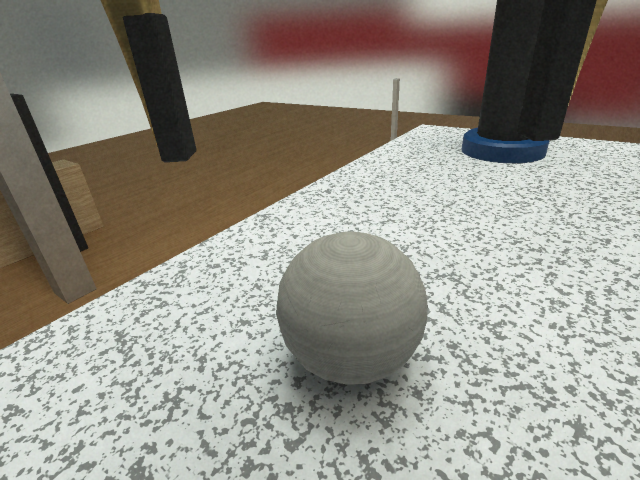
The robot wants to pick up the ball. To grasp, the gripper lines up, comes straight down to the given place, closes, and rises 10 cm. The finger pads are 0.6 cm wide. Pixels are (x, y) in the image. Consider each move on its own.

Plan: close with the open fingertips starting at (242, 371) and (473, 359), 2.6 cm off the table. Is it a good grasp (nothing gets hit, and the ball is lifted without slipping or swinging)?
No

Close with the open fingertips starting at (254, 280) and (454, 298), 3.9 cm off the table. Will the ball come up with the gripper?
Yes.

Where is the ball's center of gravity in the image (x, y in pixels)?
(350, 305)
